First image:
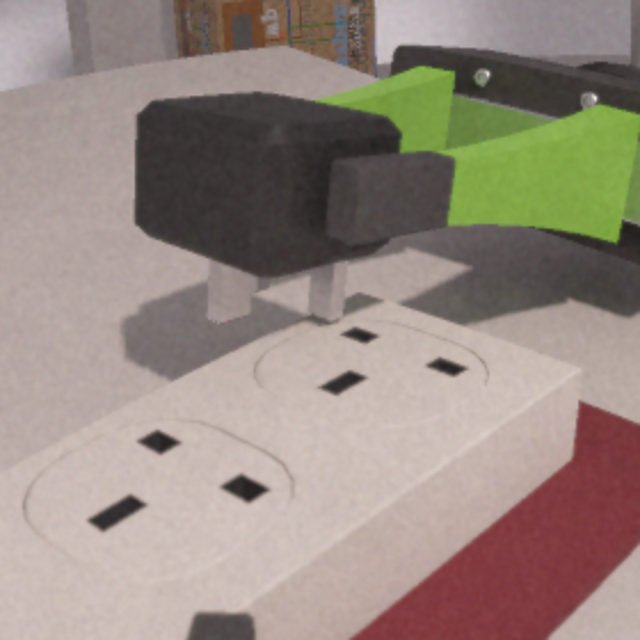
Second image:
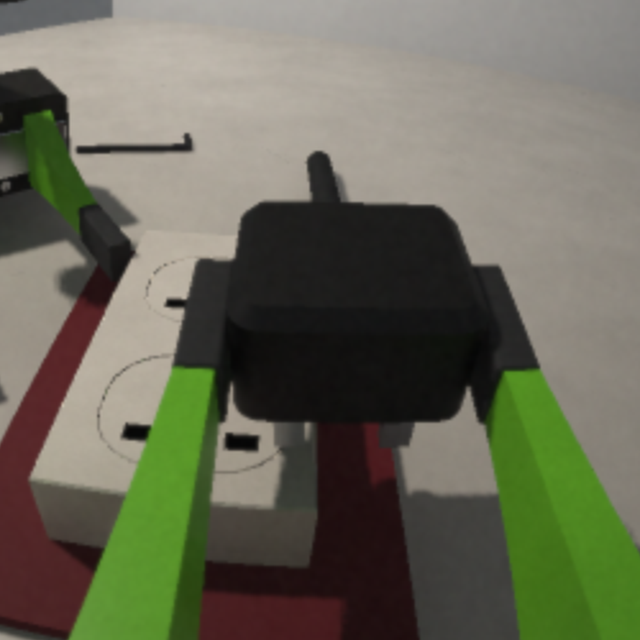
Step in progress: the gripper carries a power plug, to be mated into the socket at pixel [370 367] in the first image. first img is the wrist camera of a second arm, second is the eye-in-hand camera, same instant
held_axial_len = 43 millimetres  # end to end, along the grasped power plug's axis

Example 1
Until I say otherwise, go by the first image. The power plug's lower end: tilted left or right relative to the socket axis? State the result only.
Left

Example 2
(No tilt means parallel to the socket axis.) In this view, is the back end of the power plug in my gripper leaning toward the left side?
No

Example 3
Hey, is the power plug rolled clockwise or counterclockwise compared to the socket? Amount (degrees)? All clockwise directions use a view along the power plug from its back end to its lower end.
0 deg

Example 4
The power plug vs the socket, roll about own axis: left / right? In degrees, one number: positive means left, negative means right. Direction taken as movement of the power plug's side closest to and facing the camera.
0

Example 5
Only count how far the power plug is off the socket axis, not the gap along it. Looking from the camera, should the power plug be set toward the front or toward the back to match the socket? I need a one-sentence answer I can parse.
It should be set toward the front.

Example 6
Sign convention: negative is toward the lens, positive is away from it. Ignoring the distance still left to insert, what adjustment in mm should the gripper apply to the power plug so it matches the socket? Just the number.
-23.0
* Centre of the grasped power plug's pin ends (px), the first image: (255, 310)
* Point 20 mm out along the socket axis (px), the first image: (367, 270)
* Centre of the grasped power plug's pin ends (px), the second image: (339, 407)
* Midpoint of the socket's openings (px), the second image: (195, 408)
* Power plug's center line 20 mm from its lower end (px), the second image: (346, 343)
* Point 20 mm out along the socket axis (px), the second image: (193, 337)
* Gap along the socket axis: 3.3 mm
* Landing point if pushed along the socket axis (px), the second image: (337, 418)
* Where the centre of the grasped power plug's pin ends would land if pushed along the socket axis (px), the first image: (256, 324)

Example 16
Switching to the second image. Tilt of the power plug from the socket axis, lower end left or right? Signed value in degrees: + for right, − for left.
3

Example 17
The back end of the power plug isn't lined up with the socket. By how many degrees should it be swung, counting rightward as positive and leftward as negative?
+3°
